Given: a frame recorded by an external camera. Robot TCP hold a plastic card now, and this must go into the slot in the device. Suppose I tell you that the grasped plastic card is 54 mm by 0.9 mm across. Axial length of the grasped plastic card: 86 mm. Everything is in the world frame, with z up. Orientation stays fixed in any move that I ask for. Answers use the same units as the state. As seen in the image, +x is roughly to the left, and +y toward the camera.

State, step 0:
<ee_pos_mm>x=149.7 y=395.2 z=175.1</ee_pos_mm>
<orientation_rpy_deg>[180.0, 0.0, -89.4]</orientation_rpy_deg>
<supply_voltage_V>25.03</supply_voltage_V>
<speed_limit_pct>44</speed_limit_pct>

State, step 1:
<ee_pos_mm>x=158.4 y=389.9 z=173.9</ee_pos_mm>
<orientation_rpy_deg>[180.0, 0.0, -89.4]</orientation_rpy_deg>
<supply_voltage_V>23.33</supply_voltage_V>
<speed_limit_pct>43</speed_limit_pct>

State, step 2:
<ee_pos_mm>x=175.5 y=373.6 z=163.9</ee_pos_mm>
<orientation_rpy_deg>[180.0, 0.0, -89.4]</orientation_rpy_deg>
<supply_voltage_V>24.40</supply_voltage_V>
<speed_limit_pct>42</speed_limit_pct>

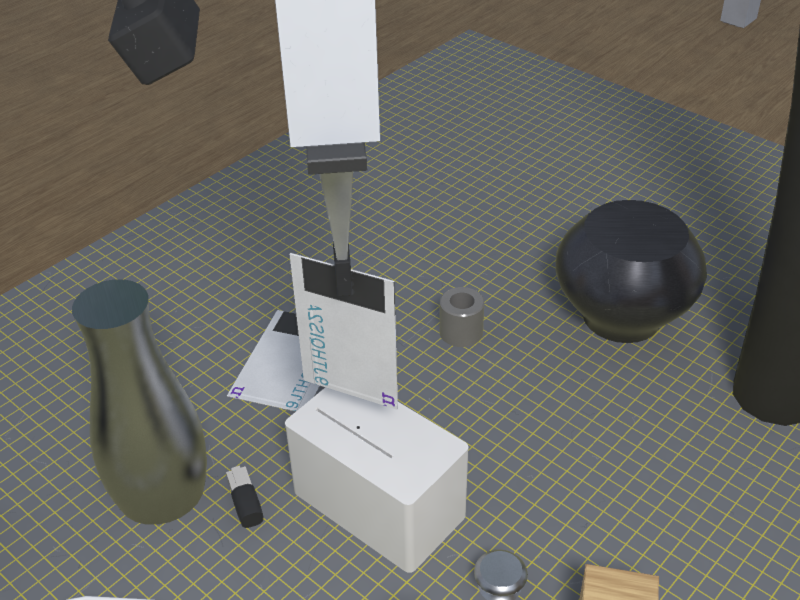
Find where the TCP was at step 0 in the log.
x=149.7 y=395.2 z=175.1
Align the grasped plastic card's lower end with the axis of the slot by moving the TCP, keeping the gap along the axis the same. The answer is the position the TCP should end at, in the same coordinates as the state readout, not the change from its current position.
x=175.3 y=373.8 z=163.9
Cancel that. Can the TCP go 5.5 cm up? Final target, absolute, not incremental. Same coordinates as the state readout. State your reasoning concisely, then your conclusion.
Now at x=175.5 y=373.6 z=163.9
Move by x=0.0 y=0.0 z=55.0
x: 175.5 + 0.0 = 175.5
y: 373.6 + 0.0 = 373.6
z: 163.9 + 55.0 = 218.9
Final answer: x=175.5 y=373.6 z=218.9
